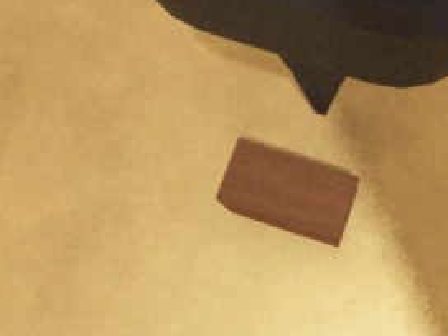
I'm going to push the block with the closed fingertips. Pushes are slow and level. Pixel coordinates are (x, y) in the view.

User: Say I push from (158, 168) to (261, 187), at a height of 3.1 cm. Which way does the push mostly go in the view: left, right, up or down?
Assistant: right

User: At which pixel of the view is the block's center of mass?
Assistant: (291, 195)

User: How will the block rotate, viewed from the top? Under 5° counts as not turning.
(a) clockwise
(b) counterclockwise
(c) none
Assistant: c
